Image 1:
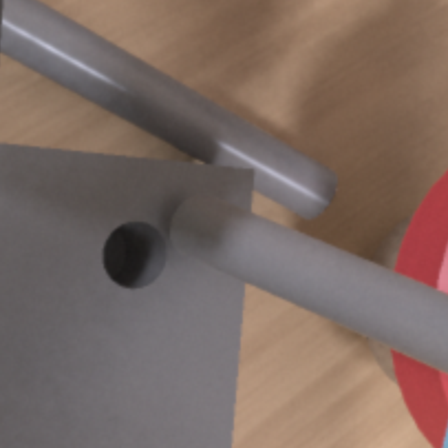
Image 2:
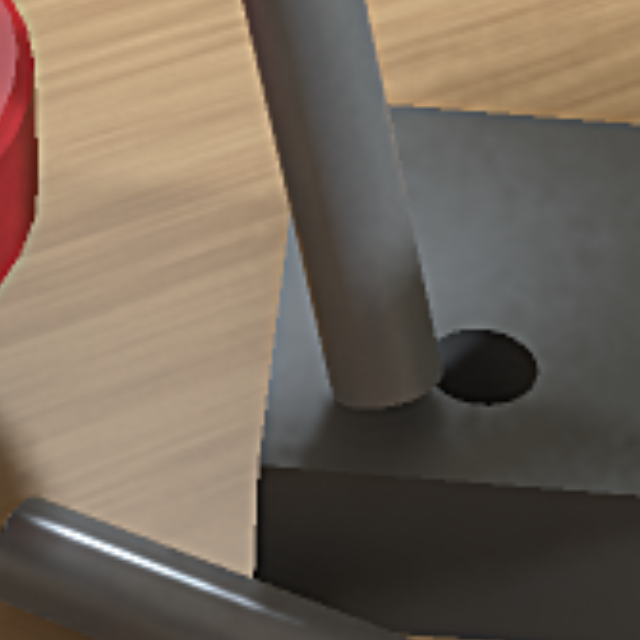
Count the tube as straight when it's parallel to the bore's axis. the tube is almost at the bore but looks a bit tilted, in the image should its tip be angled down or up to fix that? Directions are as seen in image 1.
its tip should be angled down.
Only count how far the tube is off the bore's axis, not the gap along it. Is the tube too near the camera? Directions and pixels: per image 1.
No
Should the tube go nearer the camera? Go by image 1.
Yes
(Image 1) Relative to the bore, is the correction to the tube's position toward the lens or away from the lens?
Toward the lens
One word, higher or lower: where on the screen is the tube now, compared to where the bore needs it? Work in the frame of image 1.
higher
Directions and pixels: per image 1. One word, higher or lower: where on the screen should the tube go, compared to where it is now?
lower
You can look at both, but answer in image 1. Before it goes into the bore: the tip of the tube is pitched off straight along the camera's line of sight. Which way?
Toward the lens
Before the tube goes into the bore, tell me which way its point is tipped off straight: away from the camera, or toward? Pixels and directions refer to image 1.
Toward
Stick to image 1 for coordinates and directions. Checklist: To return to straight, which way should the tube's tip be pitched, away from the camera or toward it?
The tip should be pitched 16° away from the camera.
